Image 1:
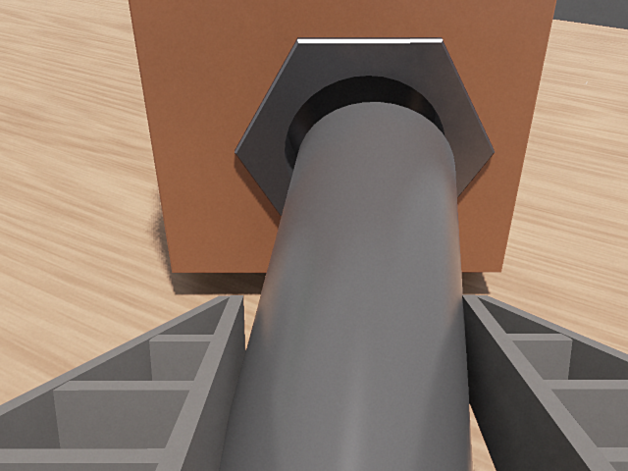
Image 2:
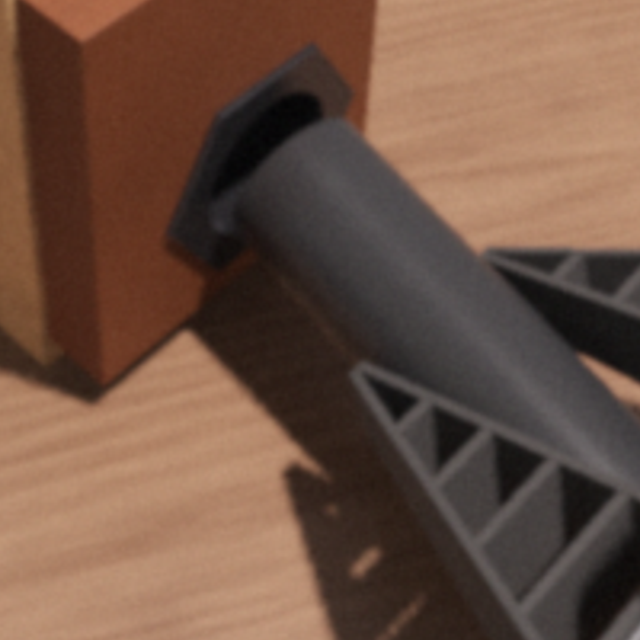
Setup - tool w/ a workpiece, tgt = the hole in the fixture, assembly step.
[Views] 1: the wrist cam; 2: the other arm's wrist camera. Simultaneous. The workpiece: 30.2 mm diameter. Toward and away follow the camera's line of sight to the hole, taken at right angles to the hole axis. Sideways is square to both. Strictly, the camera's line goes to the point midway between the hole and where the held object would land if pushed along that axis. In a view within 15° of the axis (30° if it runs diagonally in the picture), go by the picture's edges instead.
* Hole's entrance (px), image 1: (364, 153)
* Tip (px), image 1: (374, 172)
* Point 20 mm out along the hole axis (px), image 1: (372, 206)
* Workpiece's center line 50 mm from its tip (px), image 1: (352, 389)
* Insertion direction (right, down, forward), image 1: [0.00, -0.57, 0.82]
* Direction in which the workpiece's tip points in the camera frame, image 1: [0.13, -0.66, 0.74]
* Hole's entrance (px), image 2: (267, 162)
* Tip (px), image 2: (294, 177)
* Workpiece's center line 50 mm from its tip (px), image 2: (473, 370)
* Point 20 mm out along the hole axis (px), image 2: (345, 219)
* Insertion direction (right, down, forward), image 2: [-0.72, -0.46, 0.51]
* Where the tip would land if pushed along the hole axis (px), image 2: (273, 162)
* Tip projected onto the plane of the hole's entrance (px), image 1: (372, 158)
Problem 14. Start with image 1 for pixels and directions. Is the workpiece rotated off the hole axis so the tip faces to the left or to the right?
Right
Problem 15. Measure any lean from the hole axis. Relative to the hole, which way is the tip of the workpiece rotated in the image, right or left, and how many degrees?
Right, 8 degrees
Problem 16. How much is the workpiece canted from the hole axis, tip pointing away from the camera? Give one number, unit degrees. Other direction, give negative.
-6
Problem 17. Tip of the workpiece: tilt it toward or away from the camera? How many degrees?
Away, 6°
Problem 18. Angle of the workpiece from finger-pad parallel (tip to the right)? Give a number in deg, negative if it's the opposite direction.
+7
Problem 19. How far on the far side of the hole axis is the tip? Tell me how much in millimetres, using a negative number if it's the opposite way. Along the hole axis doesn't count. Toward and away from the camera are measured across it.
+1.4
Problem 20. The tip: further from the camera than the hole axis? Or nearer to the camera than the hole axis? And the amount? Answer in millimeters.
Further, 1.4 mm
